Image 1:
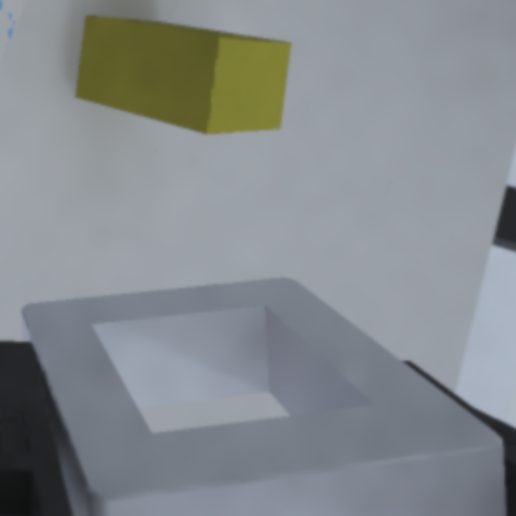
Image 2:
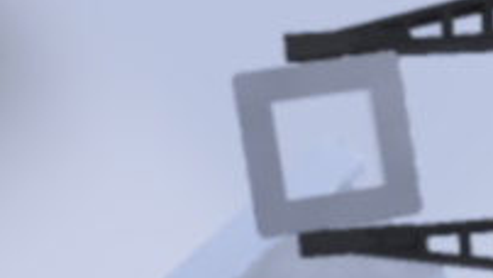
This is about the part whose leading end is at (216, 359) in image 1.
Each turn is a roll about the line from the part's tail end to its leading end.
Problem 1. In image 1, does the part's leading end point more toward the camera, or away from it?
Toward
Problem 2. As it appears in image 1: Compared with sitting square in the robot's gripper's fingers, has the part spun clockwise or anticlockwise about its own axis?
Anticlockwise
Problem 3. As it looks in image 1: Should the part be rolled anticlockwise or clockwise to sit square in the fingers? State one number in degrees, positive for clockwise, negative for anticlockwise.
+5.6
